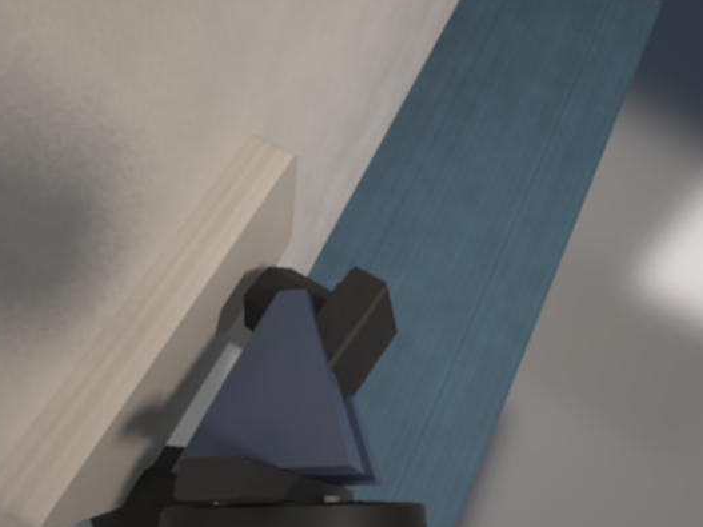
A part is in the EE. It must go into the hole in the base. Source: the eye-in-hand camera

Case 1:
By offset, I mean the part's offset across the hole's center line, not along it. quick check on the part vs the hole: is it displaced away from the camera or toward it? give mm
away from the camera, 7.4 mm

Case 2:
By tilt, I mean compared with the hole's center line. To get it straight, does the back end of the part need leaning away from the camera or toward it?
Away from the camera

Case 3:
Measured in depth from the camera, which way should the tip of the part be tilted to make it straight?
Toward the camera

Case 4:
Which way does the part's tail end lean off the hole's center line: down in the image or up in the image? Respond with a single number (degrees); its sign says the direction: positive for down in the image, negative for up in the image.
5

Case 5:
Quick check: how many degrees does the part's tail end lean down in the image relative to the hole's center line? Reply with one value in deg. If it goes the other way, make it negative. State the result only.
5

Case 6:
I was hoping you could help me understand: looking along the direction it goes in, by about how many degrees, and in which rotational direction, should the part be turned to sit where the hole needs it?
3° clockwise

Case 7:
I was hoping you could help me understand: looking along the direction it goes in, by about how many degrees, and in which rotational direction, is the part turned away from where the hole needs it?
3° counterclockwise
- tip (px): (265,294)
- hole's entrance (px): (237,301)
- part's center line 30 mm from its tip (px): (341,341)
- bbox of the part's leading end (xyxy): [243, 268, 285, 320]
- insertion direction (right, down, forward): [-0.89, -0.46, -0.01]
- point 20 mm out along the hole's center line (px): (297,332)
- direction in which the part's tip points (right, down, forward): [-0.82, -0.45, 0.36]
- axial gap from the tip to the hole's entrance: 4.9 mm
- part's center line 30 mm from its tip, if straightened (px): (350,337)
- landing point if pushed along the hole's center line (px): (251,287)
